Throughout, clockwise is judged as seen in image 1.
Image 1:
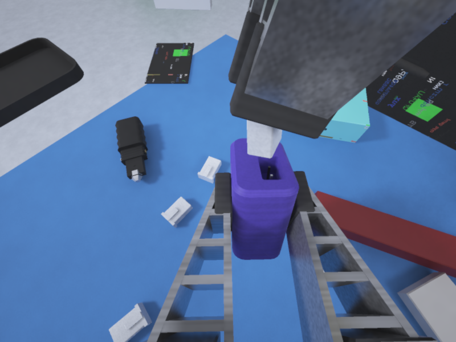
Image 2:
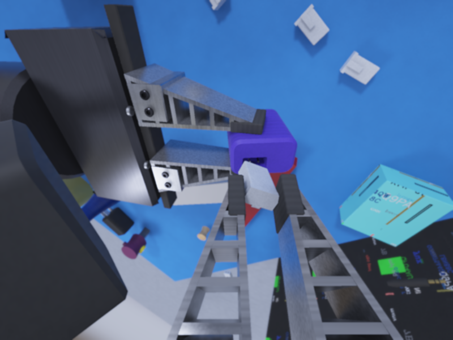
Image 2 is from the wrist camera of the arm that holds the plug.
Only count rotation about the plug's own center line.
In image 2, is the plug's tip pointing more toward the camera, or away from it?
Away
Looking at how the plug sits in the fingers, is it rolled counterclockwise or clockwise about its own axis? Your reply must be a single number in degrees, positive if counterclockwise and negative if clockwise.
-25
